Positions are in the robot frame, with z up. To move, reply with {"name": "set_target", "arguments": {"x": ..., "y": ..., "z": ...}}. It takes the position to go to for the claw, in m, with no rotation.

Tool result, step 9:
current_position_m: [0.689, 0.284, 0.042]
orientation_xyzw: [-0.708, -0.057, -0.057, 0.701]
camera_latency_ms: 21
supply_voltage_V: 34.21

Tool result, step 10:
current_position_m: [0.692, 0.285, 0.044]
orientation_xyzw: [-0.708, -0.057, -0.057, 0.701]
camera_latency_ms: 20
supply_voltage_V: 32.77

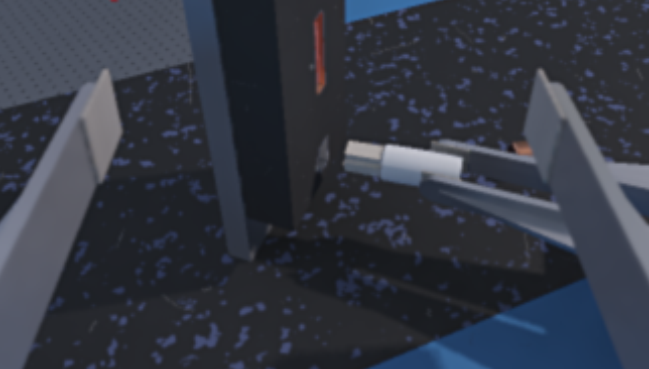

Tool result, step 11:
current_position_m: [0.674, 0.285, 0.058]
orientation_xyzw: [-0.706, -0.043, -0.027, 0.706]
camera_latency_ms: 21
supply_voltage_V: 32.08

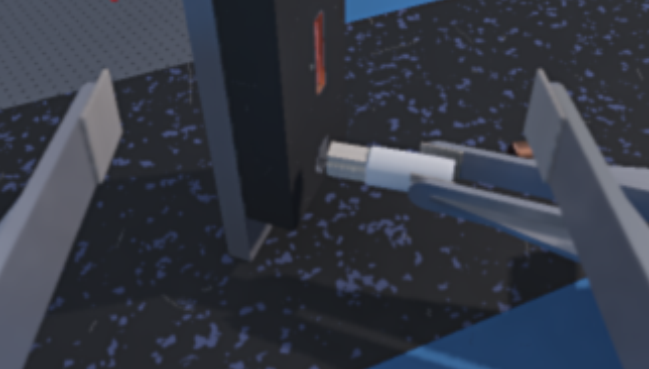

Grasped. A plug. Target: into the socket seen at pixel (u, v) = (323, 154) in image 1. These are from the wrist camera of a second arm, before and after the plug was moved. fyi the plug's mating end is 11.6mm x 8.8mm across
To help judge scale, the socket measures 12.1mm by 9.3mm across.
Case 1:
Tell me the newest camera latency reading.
21 ms

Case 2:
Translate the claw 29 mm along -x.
{"name": "set_target", "arguments": {"x": 0.645, "y": 0.285, "z": 0.058}}

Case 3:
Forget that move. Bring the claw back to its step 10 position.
{"name": "set_target", "arguments": {"x": 0.692, "y": 0.285, "z": 0.044}}
